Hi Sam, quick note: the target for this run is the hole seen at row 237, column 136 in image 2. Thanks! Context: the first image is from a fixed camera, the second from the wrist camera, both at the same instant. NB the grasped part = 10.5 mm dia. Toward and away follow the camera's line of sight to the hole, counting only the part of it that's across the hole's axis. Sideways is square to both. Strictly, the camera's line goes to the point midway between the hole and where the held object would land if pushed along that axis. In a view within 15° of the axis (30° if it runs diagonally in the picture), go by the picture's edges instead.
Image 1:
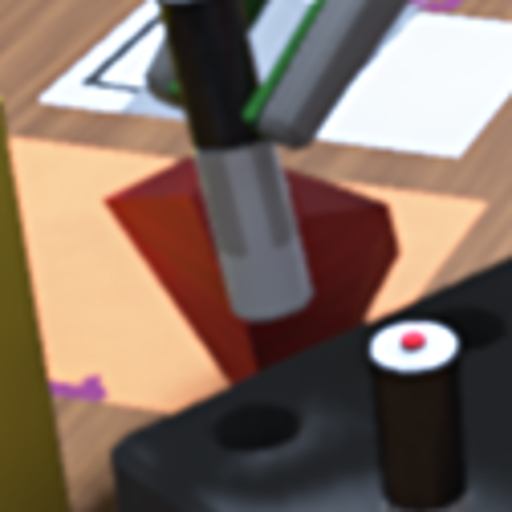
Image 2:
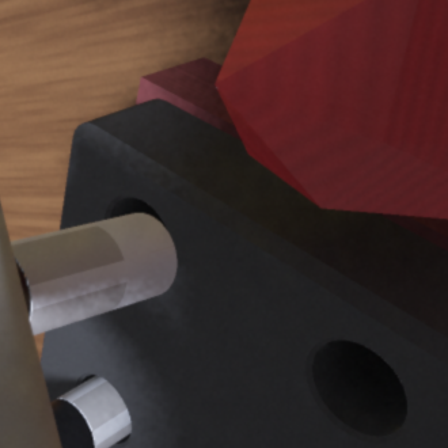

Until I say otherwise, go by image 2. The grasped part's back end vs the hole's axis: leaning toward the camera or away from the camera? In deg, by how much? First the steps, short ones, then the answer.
If it were straight, the grasped part would be seen about 49° from end-on
It's seen about 44° from end-on
Its back end leans 49 - 44 = 5° toward the camera, so its tip points away from the camera
So: 5° toward
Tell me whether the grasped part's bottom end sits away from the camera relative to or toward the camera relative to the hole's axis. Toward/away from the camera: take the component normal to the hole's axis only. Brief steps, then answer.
Image 2: tip at x=146, y=253, hole at x=136, y=237
Image 1: tip at x=272, y=303, hole at x=255, y=424
Let g be the gap along the axis, d the offset away from image 2's camera, and s the offset downward in image 2
s ≈ 2.5 mm
In image 2 it looks -0.2 mm out along the axis: 0.75 g + 0.66 d - 0.01 s = -0.2
In image 1 it looks 15.7 mm out along the axis: 0.84 g - 0.53 d - 0.07 s = 15.7
Solving: g = 10.9 mm, d = -12.7 mm
So: toward
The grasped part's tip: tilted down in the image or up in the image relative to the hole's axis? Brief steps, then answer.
Tip at x=146, y=253
10 mm back along its center line: x=89, y=269
If it were straight, that would be at x=89, y=282
The difference has a component of 11.3 px up in the image
At about 8.62 px/mm, that's 11.3 / 8.62 = 1.3 mm
Its back end leans asin(1.3 / 10) = 7° that way, so its tip points down in the image
So: down
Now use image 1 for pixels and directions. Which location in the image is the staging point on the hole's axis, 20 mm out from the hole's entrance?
x=240, y=291
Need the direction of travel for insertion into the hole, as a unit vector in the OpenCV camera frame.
[0.04, 0.82, 0.57]
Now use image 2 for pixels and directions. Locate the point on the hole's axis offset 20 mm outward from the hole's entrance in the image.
x=32, y=286
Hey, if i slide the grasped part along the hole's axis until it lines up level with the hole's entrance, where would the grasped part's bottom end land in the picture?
x=201, y=226
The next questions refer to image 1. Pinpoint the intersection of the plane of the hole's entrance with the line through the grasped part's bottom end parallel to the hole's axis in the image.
x=280, y=372
